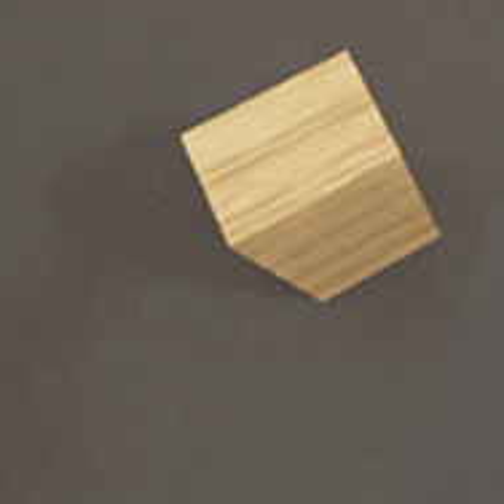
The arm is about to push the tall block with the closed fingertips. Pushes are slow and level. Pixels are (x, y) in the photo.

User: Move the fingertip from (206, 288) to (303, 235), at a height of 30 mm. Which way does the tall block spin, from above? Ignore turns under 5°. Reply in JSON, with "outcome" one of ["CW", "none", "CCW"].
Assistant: {"outcome": "none"}
